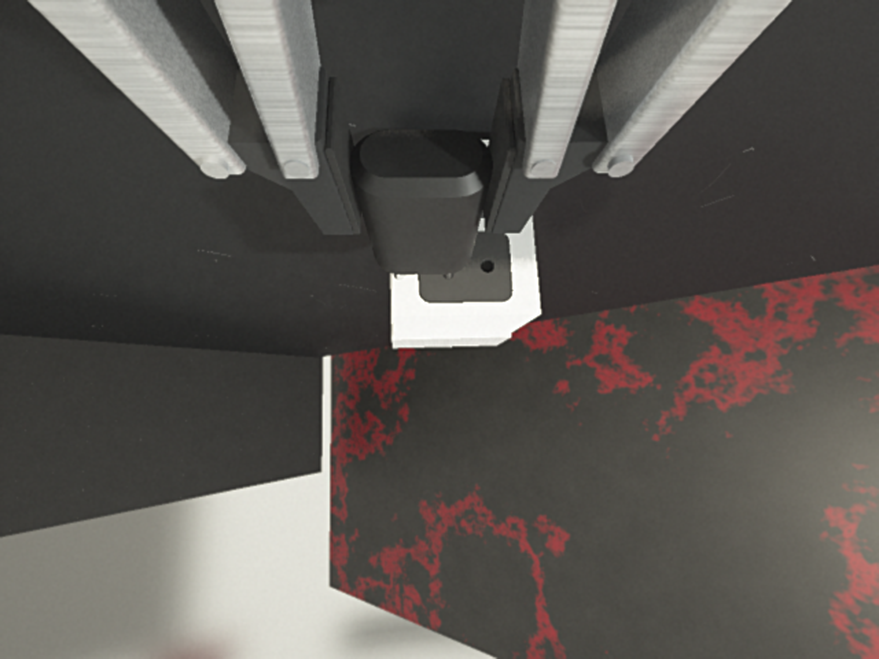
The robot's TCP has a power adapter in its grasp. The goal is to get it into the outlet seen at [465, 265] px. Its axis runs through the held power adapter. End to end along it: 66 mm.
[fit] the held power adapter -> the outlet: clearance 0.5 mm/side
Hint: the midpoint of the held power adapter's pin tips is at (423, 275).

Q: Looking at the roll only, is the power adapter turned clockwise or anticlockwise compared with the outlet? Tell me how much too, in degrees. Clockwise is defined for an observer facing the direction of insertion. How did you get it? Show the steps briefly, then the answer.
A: Across its tip, its midline runs from (393, 275) to (453, 274)
Matched to the outlet, that would run from (393, 276) to (453, 274)
So it's rolled about 1° clockwise
So: Clockwise, 1 deg
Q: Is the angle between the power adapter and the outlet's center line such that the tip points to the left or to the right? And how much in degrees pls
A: Right, 5 deg
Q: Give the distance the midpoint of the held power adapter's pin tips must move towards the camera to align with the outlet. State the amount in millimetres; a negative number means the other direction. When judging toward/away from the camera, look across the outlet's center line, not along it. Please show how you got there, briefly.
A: Tip at (423, 275), outlet at (465, 265)
Gap along the axis ≈ 7.5 mm
Pushed straight in, it lands at (422, 281)
Its miss has a component of 28.5 px nearer to the camera
Scale that way ≈ 2.3 px/mm
Offset = 28.5 / 2.3 = 12.4 mm
So: -12.4
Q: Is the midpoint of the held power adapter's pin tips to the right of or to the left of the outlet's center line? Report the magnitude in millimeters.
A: Left, 14.5 mm
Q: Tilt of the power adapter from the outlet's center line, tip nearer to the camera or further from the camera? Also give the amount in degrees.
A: Nearer, 3 deg
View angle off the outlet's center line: 22 deg
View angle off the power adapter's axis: 24 deg
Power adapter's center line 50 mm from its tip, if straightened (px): (435, 212)
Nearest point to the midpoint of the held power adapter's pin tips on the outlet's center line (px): (468, 259)
